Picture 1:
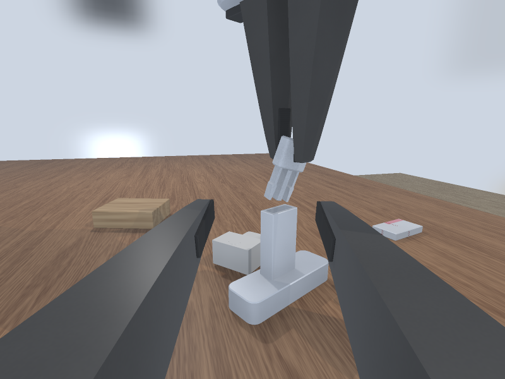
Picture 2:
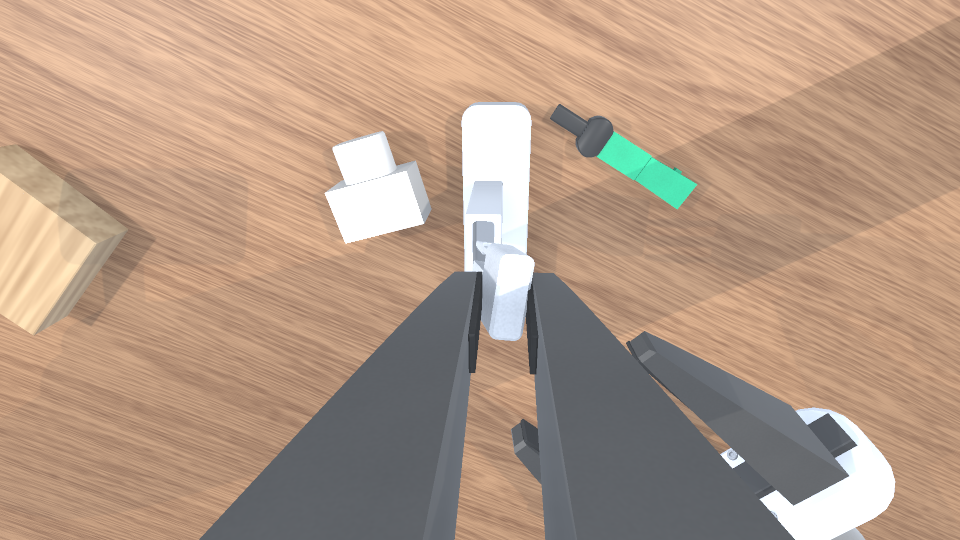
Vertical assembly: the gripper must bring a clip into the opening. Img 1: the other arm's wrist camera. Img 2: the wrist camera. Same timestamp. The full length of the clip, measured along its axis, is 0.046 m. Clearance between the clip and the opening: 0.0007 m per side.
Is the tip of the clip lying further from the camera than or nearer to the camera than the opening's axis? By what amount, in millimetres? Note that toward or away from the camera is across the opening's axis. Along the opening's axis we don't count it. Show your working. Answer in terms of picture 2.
Picture 2: leading end at (481, 266), opening at (483, 248)
Picture 1: leading end at (276, 199), opening at (279, 208)
Let g be the gap along the axis, d the offset away from picture 2's camera, and s the offset to the right in picture 2
s ≈ 0.3 mm
In picture 2 it looks 6.7 mm out along the axis: 0.37 g + 0.93 d = 6.7
In picture 1 it looks 7.3 mm out along the axis: 0.96 g - 0.19 d - 0.22 s = 7.3
Solving: g = 8.4 mm, d = 3.8 mm
=> 3.8 mm further
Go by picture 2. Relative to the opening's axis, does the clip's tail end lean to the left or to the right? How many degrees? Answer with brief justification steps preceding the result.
Leading end at (481, 266)
30 mm back along its center line: (499, 285)
If it were straight, that would be at (477, 304)
The difference has a component of 19.9 px to the right
At about 3.17 px/mm, that's 19.9 / 3.17 = 6.3 mm
Its tail end leans asin(6.3 / 30) = 12° that way, so its leading end points to the left
=> 12° right
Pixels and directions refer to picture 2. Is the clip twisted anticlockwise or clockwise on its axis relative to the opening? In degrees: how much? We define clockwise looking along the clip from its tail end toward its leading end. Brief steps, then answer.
Across its leading end, its midline runs from (478, 291) to (485, 241)
Matched to the opening, that would run from (482, 291) to (481, 241)
So it's rolled about 10° clockwise
=> 10° clockwise
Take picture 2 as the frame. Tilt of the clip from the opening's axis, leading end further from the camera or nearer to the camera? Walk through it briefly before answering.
Leading end at (481, 266)
30 mm back along its center line: (499, 285)
If it were straight, that would be at (477, 304)
The difference has a component of 19.8 px nearer to the camera
At about 2.81 px/mm, that's 19.8 / 2.81 = 7.0 mm
Its tail end leans asin(7.0 / 30) = 13° that way, so its leading end points further from the camera
=> further
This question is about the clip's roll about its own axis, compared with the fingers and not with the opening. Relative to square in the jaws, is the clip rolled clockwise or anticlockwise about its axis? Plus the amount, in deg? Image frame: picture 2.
8° clockwise
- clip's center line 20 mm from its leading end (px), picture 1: (285, 174)
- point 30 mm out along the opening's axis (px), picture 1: (280, 170)
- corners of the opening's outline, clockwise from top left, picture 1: (265, 210), (285, 205), (293, 207), (273, 213)
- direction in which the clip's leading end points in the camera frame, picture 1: [-0.31, 0.91, 0.26]
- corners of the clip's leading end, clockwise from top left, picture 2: (476, 240), (494, 242), (487, 291), (469, 290)
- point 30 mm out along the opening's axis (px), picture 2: (479, 282)
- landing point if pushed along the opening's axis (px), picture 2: (482, 257)
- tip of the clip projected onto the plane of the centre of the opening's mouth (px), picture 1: (275, 209)
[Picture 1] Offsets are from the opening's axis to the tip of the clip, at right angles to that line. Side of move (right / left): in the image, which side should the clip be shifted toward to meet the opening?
Right
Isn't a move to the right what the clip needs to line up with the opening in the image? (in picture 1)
Yes
